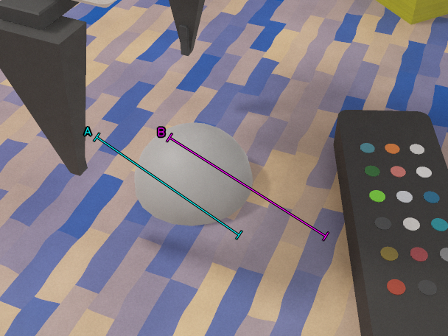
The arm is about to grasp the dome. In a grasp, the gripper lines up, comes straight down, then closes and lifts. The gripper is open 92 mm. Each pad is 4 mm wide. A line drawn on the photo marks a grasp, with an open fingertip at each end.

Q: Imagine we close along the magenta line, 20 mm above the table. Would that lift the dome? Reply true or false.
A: false
